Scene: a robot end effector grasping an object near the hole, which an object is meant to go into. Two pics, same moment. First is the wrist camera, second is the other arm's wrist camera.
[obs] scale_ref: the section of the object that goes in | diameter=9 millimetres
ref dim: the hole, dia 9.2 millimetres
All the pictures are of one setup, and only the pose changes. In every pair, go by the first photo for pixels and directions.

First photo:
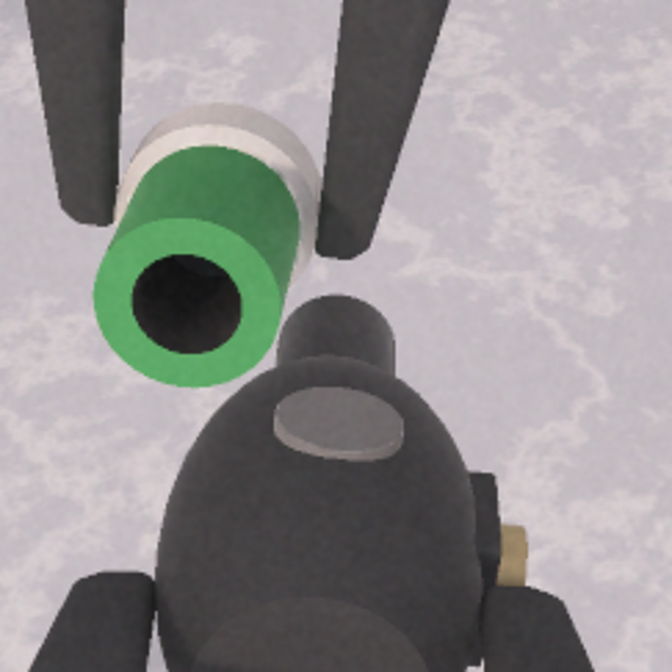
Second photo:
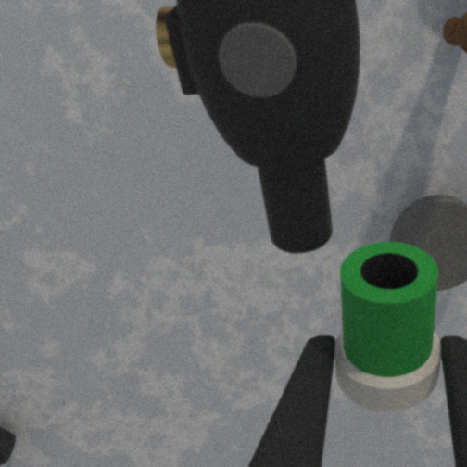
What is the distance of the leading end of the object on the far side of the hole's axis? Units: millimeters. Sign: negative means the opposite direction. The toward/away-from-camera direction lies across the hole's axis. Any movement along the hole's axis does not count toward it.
-4.6

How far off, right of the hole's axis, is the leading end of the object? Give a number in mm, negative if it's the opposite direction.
+12.4

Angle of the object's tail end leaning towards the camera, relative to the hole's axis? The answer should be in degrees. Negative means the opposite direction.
+1.3

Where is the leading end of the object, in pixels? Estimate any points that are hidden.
[337, 345]

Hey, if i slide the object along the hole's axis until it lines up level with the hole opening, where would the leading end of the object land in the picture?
[345, 294]

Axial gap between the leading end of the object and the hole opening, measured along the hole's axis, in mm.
8.8 mm

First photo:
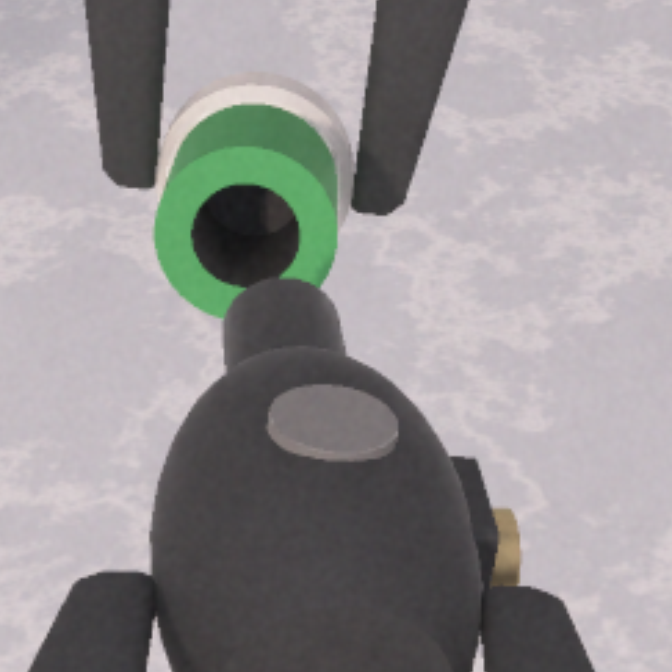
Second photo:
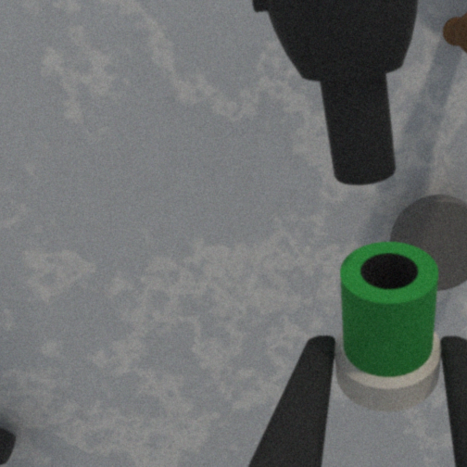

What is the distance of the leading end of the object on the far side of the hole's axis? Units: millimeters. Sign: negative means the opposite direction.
+1.7

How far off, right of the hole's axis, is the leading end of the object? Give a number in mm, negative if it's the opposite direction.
+3.7

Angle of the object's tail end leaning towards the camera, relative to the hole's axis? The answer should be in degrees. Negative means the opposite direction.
-8.4

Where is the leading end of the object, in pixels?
[280, 326]

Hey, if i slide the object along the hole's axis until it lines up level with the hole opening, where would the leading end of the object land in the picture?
[286, 260]

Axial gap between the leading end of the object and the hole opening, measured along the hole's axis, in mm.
16.5 mm

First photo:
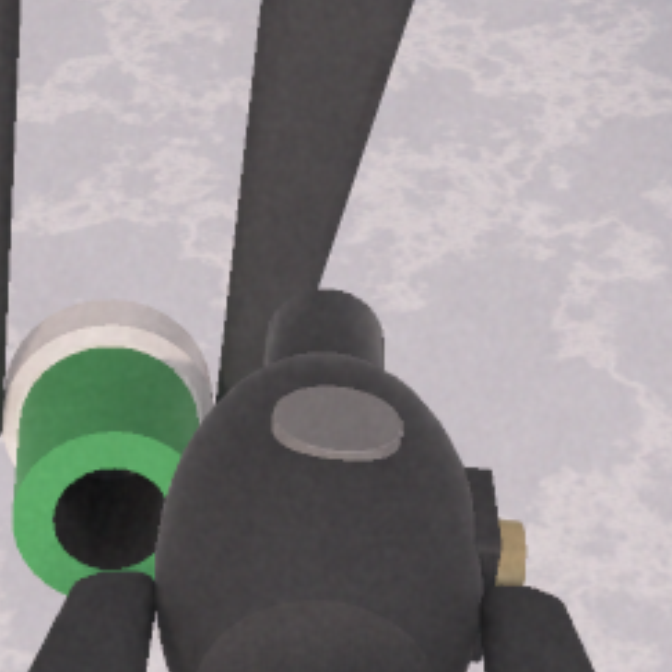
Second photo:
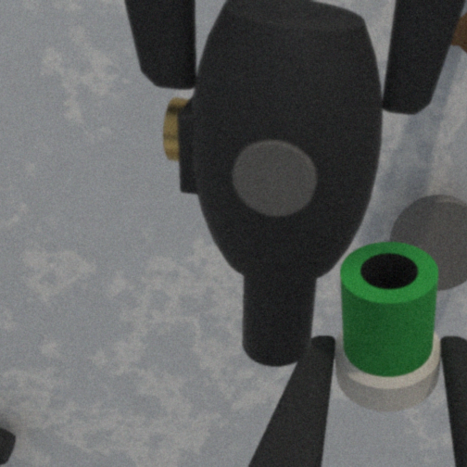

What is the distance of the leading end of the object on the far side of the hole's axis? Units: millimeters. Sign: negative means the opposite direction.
-13.3

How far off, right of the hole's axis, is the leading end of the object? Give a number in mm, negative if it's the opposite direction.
+18.5

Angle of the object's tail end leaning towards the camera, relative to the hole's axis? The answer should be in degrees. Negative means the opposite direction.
-2.5

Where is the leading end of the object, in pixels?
[325, 338]

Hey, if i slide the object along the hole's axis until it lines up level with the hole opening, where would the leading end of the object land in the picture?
[323, 334]

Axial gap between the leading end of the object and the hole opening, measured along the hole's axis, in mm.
0.8 mm

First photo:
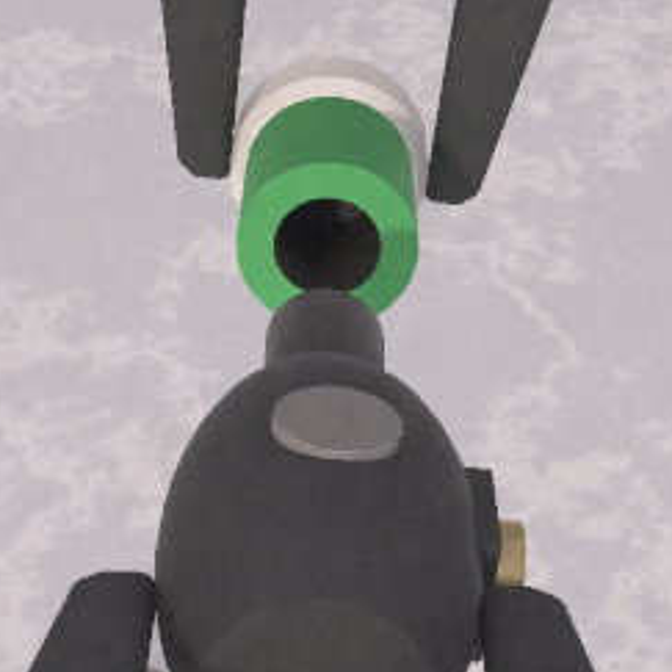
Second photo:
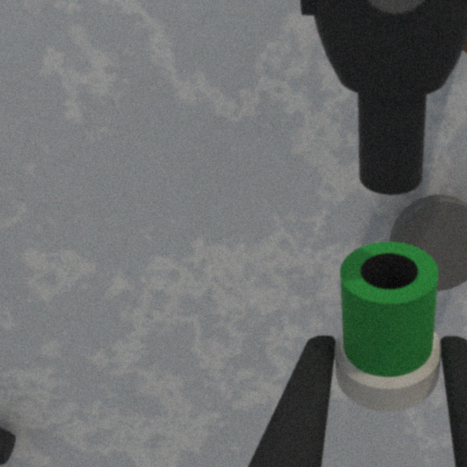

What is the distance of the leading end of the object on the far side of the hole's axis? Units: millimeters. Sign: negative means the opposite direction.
0.0

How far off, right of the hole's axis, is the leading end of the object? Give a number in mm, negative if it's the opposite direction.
0.0

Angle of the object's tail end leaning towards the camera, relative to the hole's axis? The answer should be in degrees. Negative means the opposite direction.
0.0

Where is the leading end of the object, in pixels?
[325, 338]

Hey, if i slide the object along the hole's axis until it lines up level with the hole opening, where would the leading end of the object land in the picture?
[327, 247]

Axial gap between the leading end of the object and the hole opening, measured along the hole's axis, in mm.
16.7 mm

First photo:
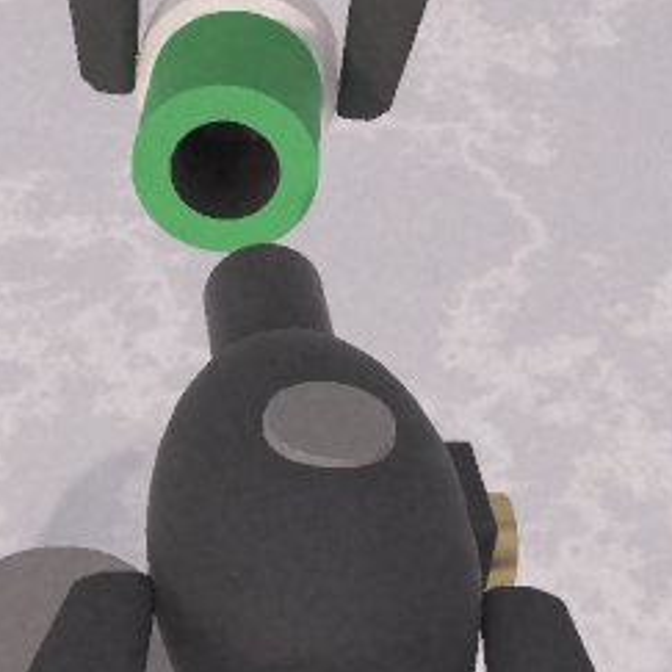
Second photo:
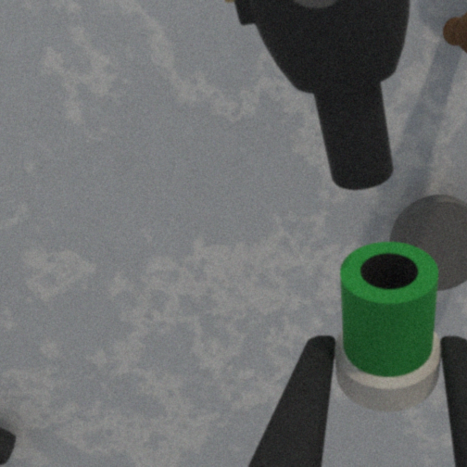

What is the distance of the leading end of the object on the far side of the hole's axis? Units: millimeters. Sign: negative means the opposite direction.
+1.3

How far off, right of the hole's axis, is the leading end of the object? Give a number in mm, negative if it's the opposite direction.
+4.0

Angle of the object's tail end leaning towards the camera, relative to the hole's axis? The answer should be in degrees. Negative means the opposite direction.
-1.6

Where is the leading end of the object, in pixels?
[262, 291]

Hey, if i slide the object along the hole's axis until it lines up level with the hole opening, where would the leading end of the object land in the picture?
[271, 190]

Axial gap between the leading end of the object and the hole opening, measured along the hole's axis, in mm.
16.6 mm
